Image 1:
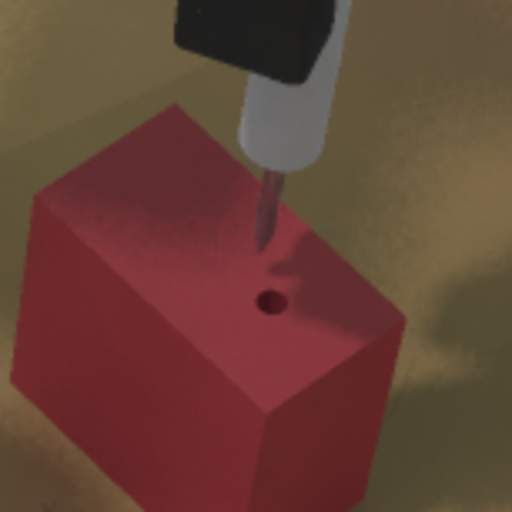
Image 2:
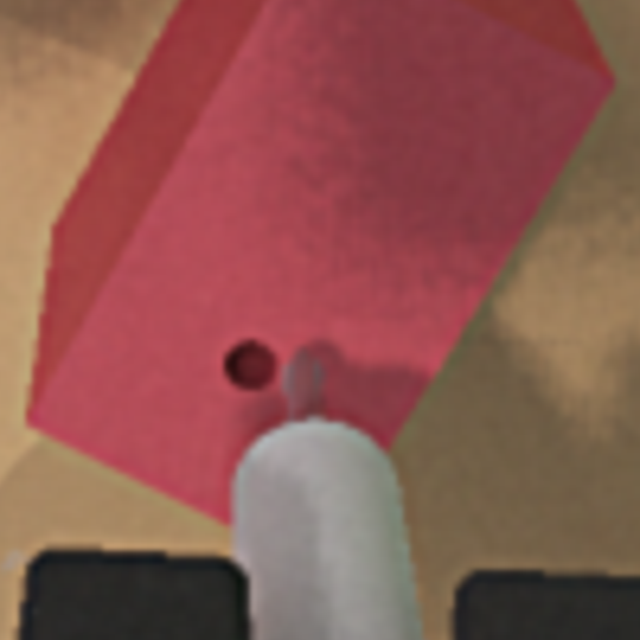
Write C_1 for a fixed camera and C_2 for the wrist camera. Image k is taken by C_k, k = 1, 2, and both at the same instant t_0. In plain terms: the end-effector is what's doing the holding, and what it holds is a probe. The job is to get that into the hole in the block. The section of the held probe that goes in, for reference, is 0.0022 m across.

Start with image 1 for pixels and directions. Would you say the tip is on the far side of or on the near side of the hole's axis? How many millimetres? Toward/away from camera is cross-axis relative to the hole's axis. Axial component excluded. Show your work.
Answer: Image 1: tip at [259, 253], hole at [271, 302]
Image 2: tip at [301, 348], hole at [251, 365]
Let g be the gap along the axis, d the offset away from image 1's camera, and s the offset to the right in image 1
s ≈ -2.3 mm
In image 1 it looks 4.8 mm out along the axis: 0.63 g + 0.78 d = 4.8
In image 2 it looks 3.1 mm across the axis (right is positive): 0.99 d + 0.12 s = 3.1
Solving: g = 3.4 mm, d = 3.4 mm
=> Far side, 3.4 mm

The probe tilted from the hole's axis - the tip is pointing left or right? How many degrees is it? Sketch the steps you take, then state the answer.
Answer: Tip at [259, 253]
20 mm back along its center line: [282, 130]
If it were straight, that would be at [283, 130]
The difference has a component of 1.2 px left
At about 9.68 px/mm, that's 1.2 / 9.68 = 0.1 mm
Its back end leans asin(0.1 / 20) = 0° that way
=> 0°

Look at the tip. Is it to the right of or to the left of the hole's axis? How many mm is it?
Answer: Left, 2.3 mm
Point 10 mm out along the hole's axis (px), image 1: [283, 243]
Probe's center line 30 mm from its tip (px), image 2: [326, 605]
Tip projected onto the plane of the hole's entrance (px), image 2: [298, 324]
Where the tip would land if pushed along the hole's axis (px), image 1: [255, 274]
